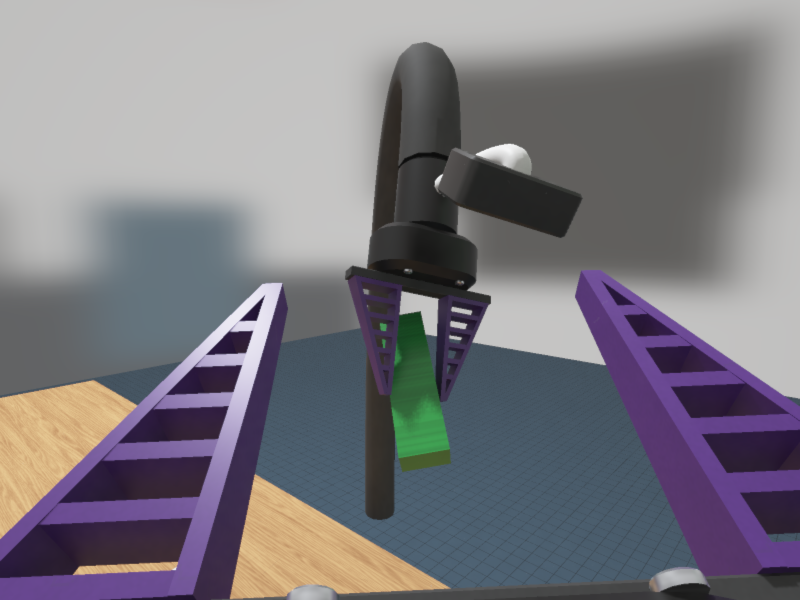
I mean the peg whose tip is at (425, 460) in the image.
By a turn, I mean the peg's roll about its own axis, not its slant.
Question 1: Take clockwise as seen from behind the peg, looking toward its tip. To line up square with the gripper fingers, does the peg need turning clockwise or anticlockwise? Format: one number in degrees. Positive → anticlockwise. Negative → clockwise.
30

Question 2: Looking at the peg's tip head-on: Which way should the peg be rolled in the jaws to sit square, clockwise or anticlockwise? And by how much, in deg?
30 degrees clockwise

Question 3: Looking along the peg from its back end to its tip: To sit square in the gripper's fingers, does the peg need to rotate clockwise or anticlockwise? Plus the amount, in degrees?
30 degrees anticlockwise

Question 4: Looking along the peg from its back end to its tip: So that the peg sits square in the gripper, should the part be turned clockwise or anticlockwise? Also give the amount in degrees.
30 degrees anticlockwise
